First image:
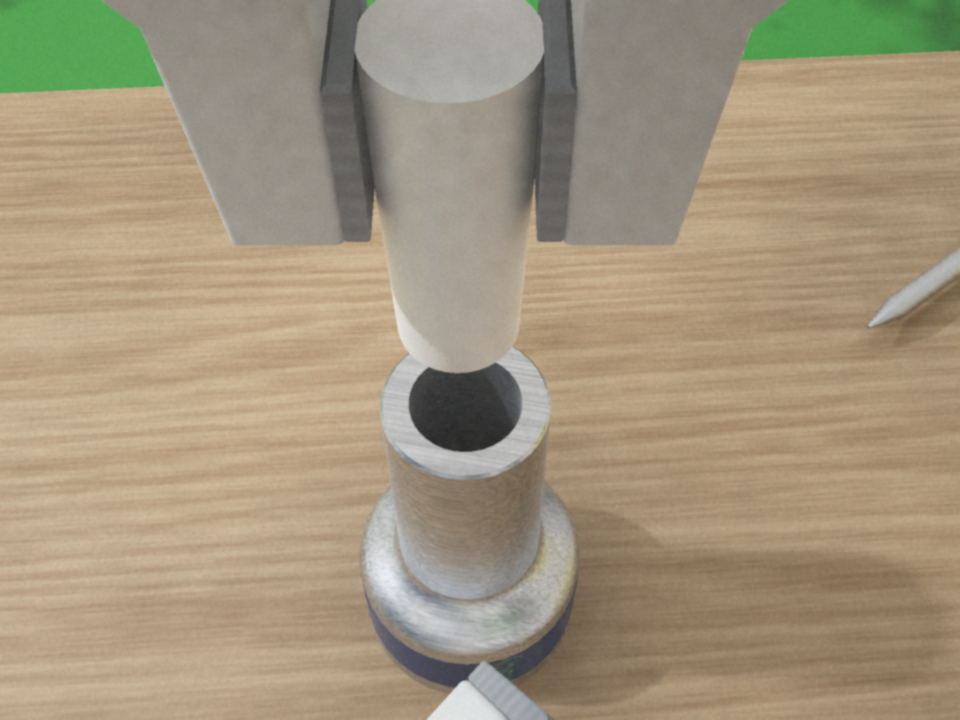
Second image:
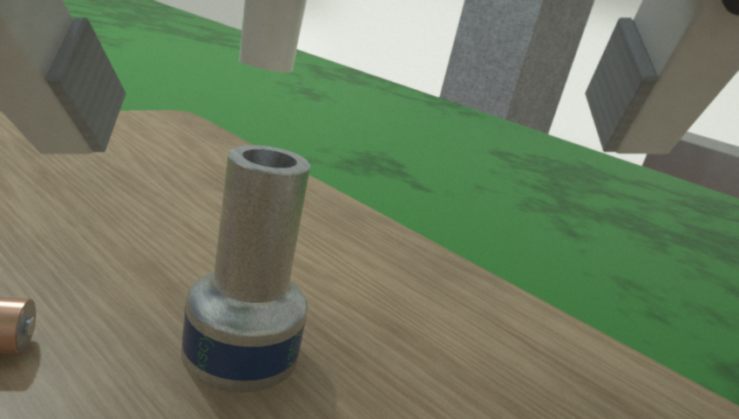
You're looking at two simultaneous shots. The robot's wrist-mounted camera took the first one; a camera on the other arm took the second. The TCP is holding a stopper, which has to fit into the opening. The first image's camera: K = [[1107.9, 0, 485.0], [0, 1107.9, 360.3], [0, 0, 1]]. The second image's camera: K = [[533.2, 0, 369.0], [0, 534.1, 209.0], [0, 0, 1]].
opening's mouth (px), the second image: [270, 158]
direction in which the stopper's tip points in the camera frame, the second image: [-0.22, 0.91, 0.35]

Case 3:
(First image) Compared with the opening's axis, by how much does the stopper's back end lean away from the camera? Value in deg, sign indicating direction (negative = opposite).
1
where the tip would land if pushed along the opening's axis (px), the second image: [253, 158]
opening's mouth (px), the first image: [465, 402]
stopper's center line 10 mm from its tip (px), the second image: [272, 21]
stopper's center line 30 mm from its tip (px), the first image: [451, 97]
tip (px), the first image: [458, 322]
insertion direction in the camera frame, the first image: [0.00, 0.56, 0.83]
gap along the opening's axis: 23.2 mm

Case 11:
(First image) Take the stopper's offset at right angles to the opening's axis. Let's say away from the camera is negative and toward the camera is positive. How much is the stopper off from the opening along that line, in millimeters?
+4.9 mm
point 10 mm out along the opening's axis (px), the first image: [464, 356]
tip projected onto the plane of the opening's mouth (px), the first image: [462, 437]
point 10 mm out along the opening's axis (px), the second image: [275, 120]
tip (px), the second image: [265, 65]

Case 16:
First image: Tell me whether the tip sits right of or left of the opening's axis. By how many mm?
left, 0.5 mm
